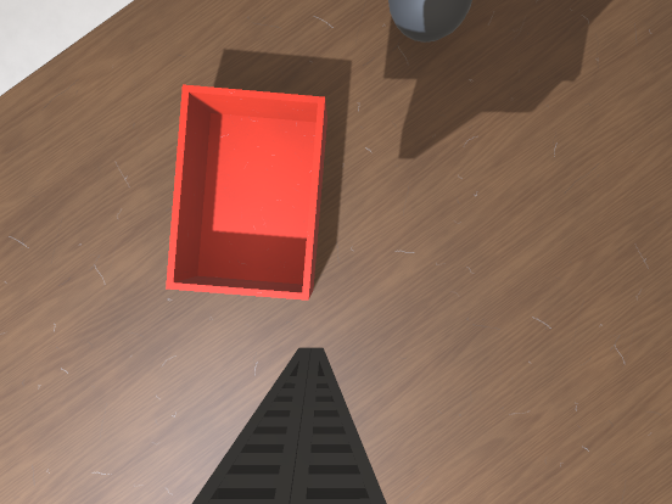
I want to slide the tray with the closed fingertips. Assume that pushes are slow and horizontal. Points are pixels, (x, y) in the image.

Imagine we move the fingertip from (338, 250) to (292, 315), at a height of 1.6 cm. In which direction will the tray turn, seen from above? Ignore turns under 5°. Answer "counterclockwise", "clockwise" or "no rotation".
clockwise
